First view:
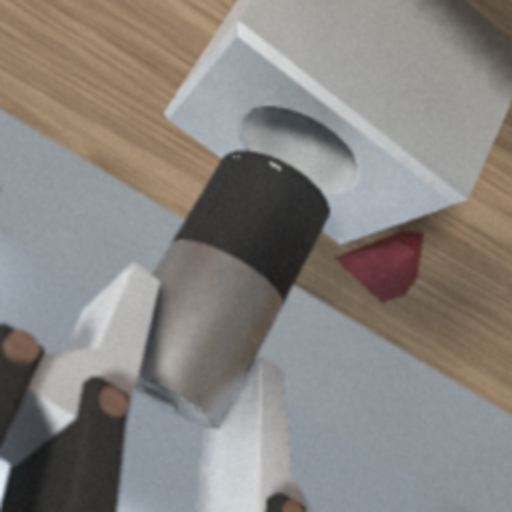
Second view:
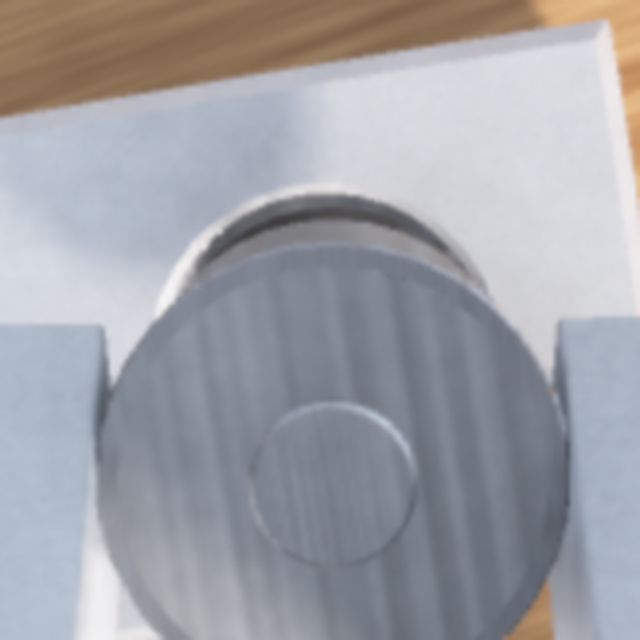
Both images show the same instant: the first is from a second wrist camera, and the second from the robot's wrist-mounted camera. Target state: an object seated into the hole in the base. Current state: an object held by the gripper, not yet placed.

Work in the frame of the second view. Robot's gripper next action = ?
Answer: It's lined up and straight, so slide it straight in.
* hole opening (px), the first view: [296, 153]
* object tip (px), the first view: [274, 189]
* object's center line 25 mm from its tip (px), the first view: [219, 287]
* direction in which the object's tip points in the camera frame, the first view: [0.47, -0.82, 0.31]
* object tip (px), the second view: [331, 374]
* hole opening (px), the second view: [326, 360]
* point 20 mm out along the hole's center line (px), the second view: [326, 390]
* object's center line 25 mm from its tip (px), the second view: [332, 419]
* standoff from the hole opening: 10 mm
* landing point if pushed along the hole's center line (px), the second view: [331, 360]
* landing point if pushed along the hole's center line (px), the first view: [295, 151]

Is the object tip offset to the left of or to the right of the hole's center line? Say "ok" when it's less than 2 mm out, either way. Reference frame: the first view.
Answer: ok
